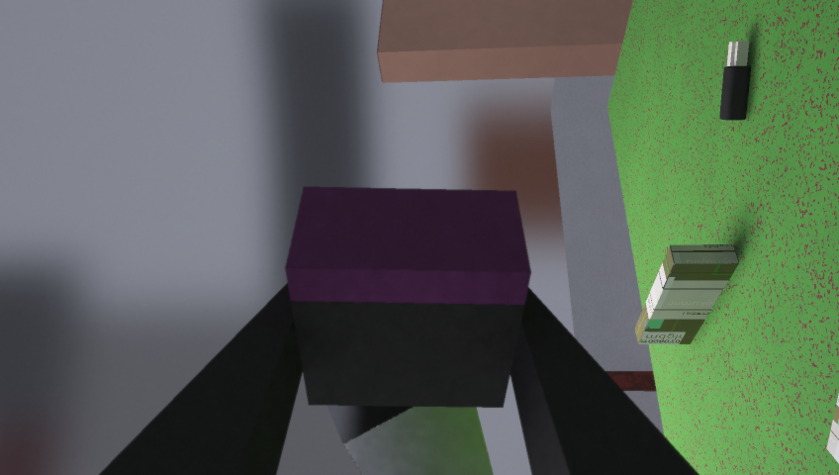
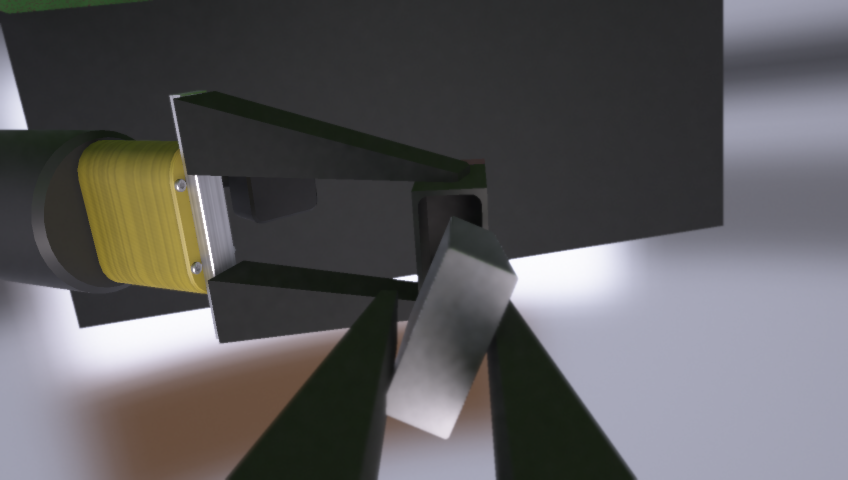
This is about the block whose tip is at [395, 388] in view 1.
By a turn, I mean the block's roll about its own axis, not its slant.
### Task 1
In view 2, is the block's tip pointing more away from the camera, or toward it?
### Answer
away
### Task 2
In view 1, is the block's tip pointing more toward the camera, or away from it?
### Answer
toward
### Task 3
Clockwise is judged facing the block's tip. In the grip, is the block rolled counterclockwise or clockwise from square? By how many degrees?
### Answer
counterclockwise, 21°
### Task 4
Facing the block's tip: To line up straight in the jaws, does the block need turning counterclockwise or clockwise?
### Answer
clockwise
